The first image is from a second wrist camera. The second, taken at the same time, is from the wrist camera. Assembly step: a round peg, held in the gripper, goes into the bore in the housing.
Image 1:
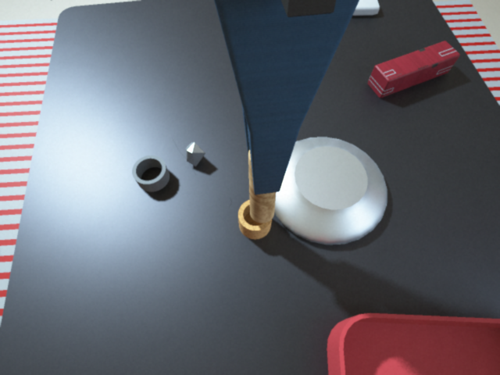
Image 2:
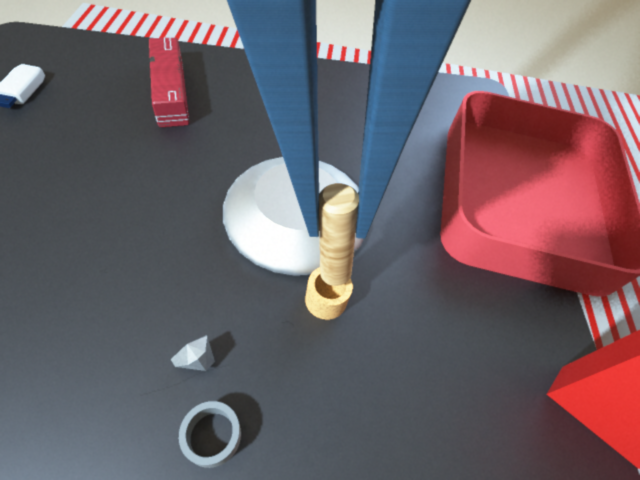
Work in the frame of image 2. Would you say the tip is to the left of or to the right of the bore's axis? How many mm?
right, 1.3 mm

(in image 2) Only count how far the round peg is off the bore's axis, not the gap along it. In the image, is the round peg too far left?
No

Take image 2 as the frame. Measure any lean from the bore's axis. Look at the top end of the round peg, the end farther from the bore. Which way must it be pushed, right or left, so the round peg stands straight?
Right

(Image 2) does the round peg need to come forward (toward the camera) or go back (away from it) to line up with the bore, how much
forward, 4.8 mm

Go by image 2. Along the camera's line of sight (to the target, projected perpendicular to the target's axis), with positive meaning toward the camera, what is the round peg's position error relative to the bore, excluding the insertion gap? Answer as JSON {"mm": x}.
{"mm": -4.8}

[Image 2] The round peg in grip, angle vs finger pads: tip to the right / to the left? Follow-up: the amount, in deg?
0°
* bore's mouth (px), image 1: (255, 214)
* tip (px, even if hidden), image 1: (262, 213)
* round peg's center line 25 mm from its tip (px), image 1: (262, 194)
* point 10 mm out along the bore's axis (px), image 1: (255, 208)
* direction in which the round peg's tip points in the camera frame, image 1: [0.02, 0.54, 0.84]
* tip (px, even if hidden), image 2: (335, 273)
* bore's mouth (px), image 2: (330, 284)
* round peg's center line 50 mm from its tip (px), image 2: (337, 219)
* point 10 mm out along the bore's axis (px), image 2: (332, 276)
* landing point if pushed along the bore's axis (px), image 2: (334, 278)
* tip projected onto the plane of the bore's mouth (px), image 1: (261, 216)

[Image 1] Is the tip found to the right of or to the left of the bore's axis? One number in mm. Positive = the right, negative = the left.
+4.9

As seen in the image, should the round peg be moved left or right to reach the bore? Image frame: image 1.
Left
